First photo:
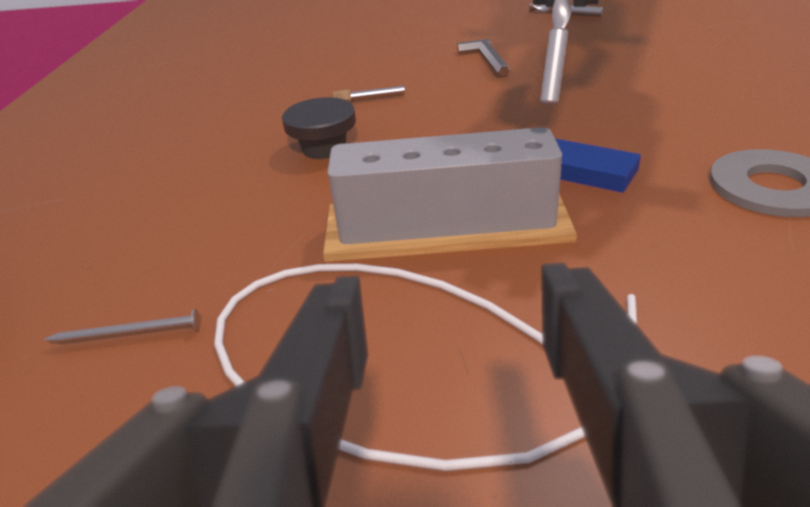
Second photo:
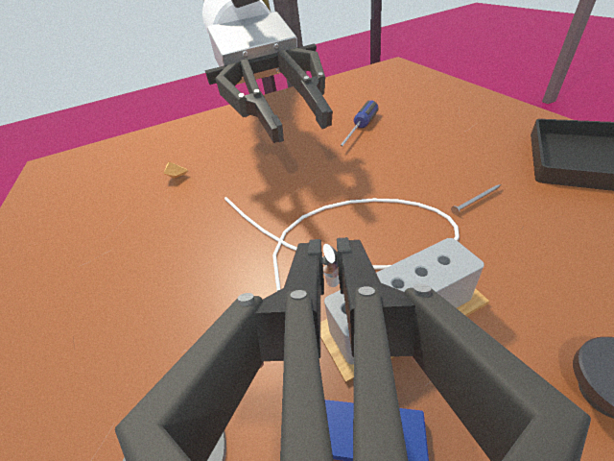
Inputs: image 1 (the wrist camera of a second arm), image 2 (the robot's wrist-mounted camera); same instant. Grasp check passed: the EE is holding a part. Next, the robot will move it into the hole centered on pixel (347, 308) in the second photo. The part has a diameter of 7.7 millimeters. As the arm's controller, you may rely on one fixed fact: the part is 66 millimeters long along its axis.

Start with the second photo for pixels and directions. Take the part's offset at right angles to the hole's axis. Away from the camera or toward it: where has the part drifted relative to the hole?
Away from it

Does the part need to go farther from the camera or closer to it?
Closer to the camera, by 5 mm.

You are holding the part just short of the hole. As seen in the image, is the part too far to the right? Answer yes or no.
No

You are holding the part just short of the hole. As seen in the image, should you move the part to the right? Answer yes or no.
Yes

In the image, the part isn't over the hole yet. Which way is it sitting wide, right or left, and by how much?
Left, 7 mm

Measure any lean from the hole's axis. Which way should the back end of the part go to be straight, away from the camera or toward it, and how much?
Away from the camera, 28.7 degrees.
